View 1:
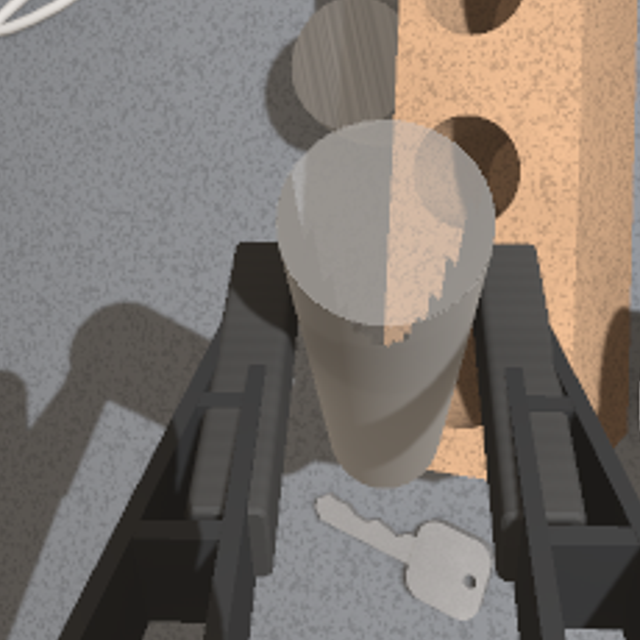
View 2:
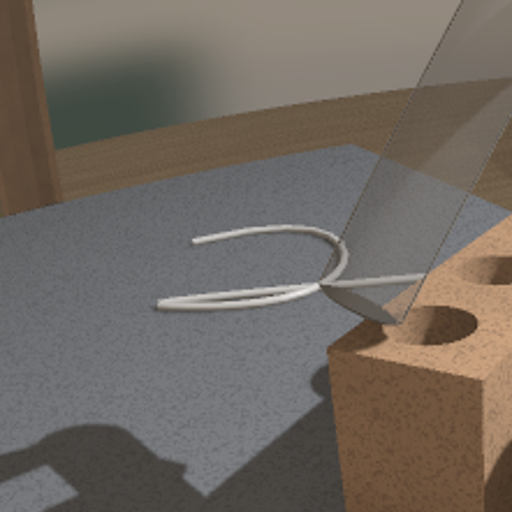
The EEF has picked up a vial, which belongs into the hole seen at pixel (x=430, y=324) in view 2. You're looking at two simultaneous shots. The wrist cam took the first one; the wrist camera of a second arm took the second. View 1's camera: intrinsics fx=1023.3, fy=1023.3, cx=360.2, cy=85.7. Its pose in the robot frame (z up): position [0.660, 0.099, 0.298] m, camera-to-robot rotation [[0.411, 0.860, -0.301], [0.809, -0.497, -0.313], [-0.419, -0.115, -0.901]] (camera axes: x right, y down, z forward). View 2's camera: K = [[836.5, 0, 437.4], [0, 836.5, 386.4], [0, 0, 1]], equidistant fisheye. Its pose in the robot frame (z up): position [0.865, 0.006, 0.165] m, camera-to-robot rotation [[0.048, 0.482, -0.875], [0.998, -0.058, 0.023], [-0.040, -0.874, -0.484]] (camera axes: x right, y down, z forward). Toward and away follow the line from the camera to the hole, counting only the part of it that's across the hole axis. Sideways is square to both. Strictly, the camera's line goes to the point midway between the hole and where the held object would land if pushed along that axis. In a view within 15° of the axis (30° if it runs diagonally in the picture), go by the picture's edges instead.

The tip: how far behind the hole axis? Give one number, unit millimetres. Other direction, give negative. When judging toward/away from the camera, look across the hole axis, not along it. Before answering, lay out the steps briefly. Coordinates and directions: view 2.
View 2: tip at (359, 305), hole at (430, 324)
View 1: tip at (384, 430), hole at (457, 369)
Let g be the gap along the axis, d the offset away from view 2's camera, and s the offset to the right in view 2
s ≈ -18.9 mm
In view 2 it looks 6.2 mm out along the axis: 0.91 g + 0.42 d + 0.02 s = 6.2
In view 1 it looks 6.4 mm across the axis (down is positive): -1.0 d - 0.09 s = 6.4
Solving: g = 9.4 mm, d = -4.7 mm
=> -4.7
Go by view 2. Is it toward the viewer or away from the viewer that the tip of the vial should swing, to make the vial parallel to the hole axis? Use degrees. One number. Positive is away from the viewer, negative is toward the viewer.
10
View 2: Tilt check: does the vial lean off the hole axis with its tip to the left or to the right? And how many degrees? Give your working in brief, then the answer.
Tip at (359, 305)
50 mm back along its center line: (445, 136)
If it were straight, that would be at (344, 119)
The difference has a component of 99.9 px to the right
At about 3.99 px/mm, that's 99.9 / 3.99 = 25.0 mm
Its tail end leans asin(25.0 / 50) = 30° that way, so its tip points to the left
=> 30° left
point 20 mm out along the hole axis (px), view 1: (426, 381)
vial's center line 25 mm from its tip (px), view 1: (384, 407)
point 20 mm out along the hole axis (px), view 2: (427, 256)
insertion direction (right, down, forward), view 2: [0.04, 0.87, 0.48]
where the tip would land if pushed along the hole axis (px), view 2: (362, 336)
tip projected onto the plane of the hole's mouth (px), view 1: (400, 422)
